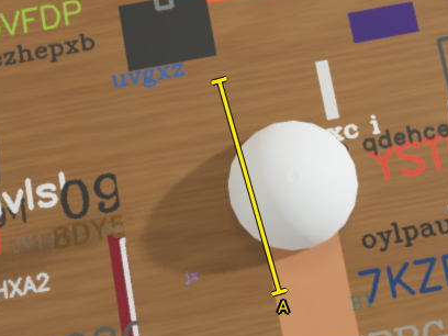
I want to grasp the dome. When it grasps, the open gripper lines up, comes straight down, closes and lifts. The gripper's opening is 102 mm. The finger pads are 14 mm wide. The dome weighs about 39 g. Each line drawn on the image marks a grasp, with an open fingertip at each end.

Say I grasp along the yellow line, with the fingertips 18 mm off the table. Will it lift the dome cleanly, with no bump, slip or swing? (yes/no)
no
